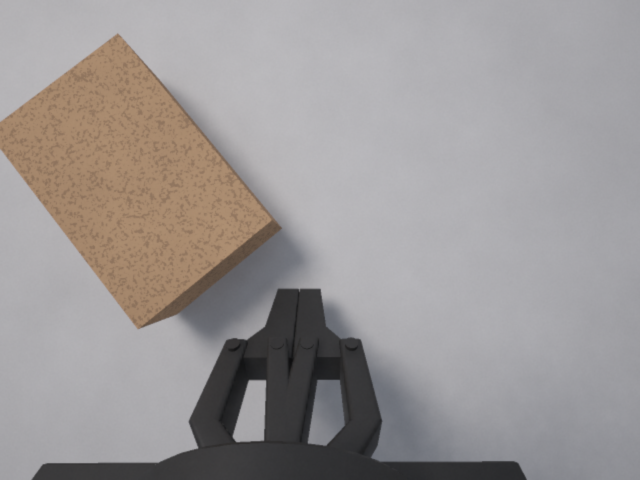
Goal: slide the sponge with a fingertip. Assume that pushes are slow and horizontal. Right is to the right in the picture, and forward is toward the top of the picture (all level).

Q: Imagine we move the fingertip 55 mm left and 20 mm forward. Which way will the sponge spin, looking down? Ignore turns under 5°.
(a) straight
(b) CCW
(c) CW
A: c

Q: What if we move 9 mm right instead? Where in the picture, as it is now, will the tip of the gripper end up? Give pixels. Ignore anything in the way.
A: (318, 298)
